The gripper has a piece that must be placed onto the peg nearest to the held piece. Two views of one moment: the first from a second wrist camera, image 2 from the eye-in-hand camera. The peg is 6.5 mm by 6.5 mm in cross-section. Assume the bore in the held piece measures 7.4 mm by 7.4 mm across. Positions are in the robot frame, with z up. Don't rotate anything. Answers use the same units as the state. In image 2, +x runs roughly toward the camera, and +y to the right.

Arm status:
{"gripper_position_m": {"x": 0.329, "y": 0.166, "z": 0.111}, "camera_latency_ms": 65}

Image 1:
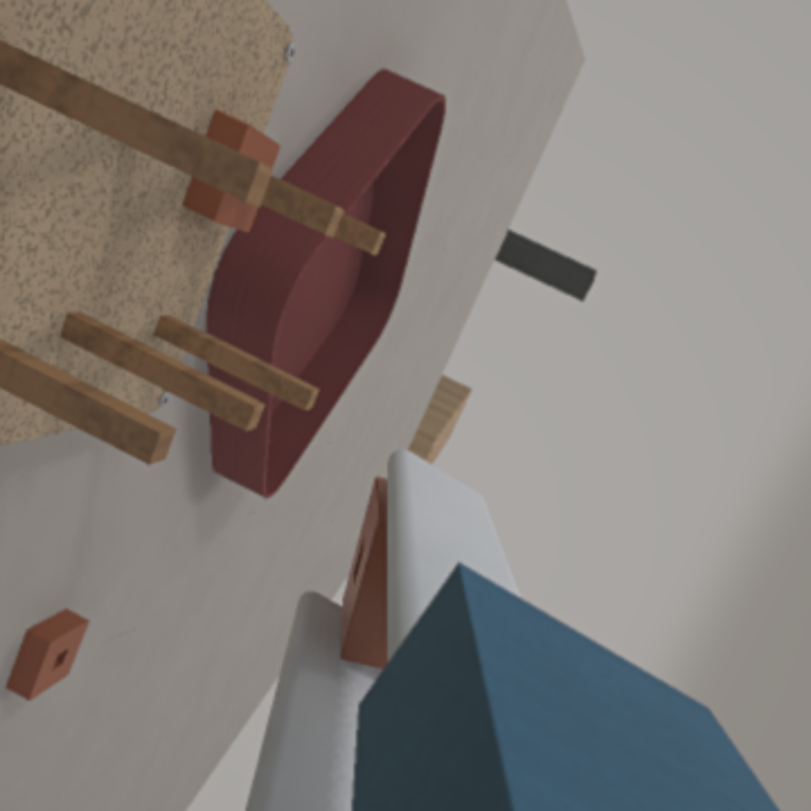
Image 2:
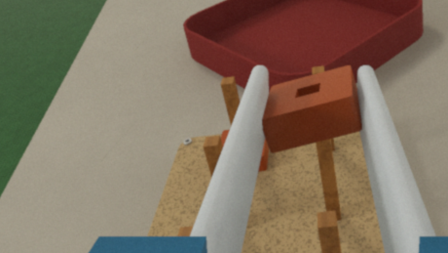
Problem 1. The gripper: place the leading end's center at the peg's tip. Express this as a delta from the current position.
{"x": -0.001, "y": -0.002, "z": -0.042}
